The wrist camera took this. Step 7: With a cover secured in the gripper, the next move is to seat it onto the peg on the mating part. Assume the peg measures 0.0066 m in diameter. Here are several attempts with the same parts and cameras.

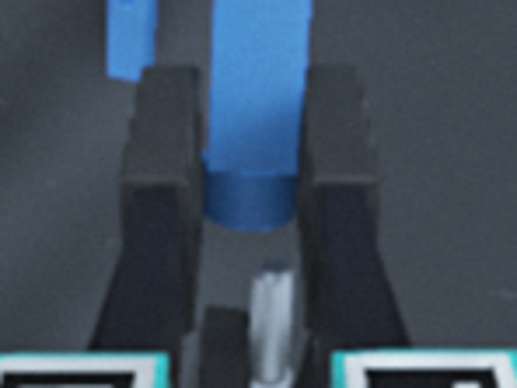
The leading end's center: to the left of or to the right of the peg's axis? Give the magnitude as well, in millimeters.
left, 4.4 mm
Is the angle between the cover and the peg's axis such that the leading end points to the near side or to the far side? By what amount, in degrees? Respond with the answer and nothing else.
near side, 7°
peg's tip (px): (274, 266)
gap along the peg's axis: 12.4 mm

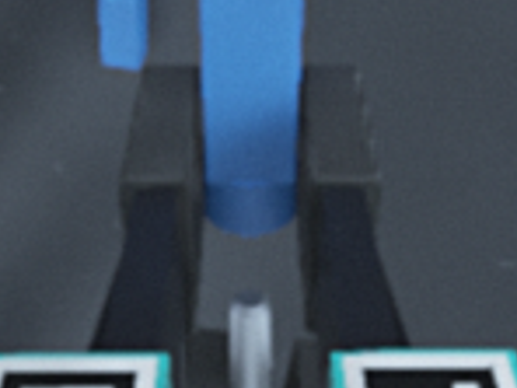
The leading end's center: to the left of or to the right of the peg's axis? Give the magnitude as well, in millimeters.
0.0 mm
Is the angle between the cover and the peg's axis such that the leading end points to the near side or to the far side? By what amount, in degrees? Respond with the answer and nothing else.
0°
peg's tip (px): (250, 298)
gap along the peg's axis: 17.8 mm

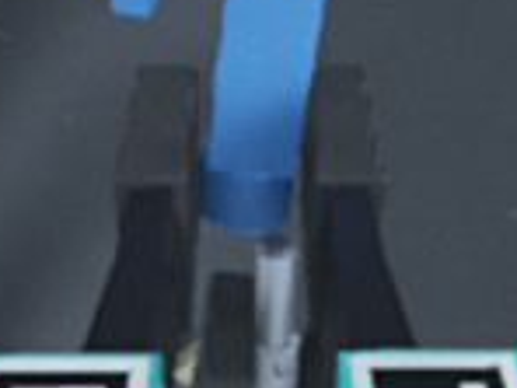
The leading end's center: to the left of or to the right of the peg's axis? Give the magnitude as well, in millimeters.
left, 5.4 mm
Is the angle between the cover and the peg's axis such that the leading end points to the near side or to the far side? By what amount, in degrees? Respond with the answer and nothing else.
near side, 12°
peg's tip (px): (276, 241)
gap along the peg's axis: 9.7 mm

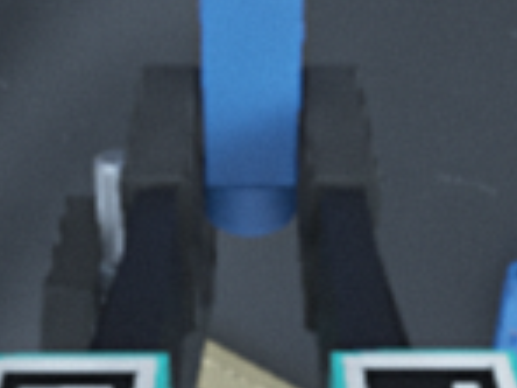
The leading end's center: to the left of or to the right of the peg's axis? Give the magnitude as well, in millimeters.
right, 21.2 mm
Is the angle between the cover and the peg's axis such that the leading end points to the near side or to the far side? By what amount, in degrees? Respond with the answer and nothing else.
far side, 1°
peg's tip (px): (113, 157)
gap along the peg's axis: 0.2 mm

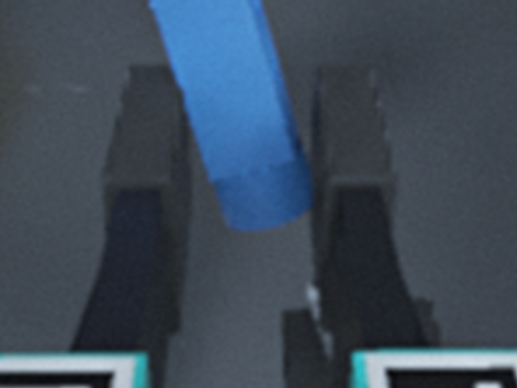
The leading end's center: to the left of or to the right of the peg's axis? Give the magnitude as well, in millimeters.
left, 4.3 mm
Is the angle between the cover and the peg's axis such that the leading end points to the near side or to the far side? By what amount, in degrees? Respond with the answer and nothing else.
near side, 17°
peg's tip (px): (325, 281)
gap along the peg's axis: 19.3 mm

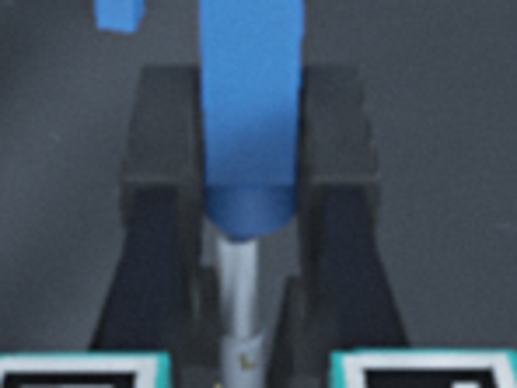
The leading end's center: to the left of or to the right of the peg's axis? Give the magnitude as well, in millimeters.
right, 2.0 mm
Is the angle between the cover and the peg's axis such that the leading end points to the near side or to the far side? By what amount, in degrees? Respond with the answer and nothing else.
far side, 2°
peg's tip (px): (237, 227)
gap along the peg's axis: 6.1 mm

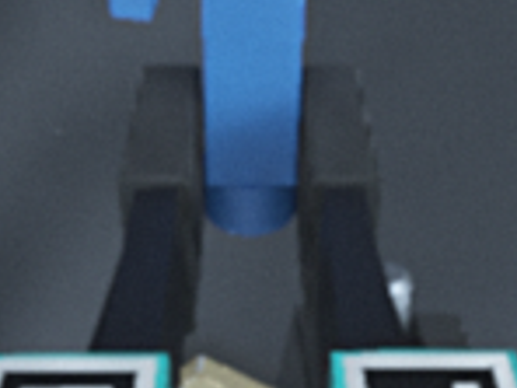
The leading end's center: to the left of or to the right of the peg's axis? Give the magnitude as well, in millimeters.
left, 20.6 mm
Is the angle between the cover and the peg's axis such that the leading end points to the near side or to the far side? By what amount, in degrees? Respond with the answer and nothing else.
near side, 1°
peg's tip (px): (387, 273)
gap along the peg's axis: 0.2 mm
